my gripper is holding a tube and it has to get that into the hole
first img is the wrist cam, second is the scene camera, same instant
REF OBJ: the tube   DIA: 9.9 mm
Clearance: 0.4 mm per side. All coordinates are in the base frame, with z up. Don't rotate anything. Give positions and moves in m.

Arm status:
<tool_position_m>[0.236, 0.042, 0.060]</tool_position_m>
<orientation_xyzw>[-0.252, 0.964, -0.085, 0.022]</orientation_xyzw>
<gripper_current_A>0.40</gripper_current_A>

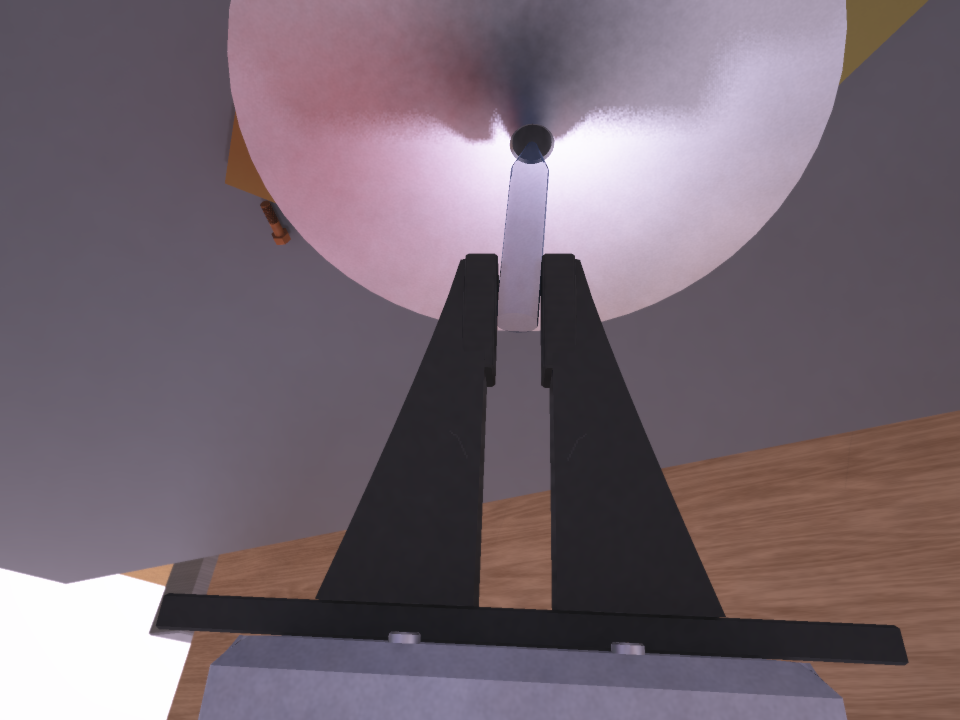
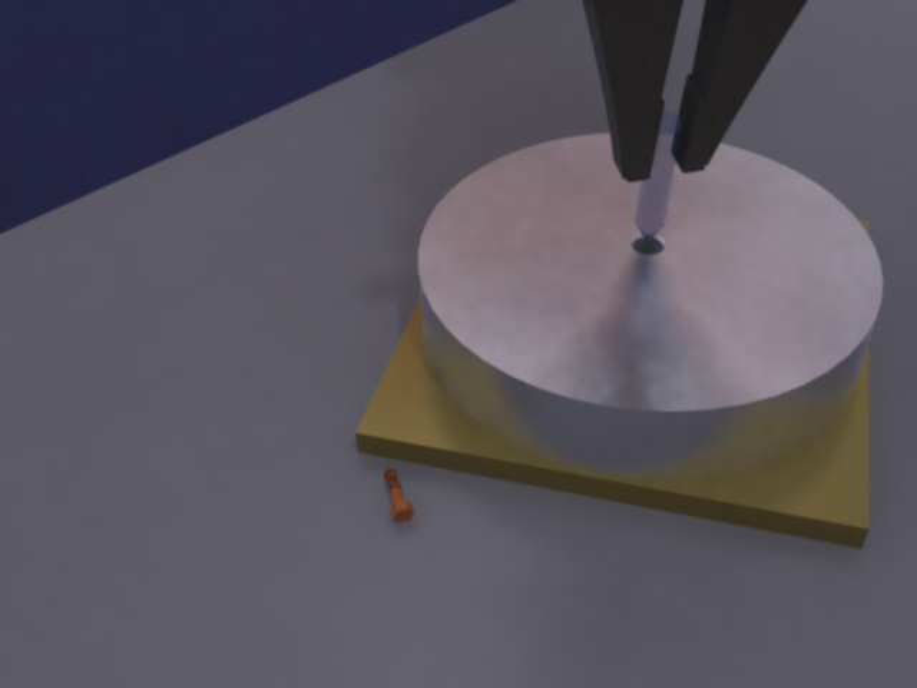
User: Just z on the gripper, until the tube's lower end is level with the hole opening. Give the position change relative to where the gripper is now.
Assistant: [0.000, 0.000, -0.002]
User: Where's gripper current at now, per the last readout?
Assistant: 0.40 A
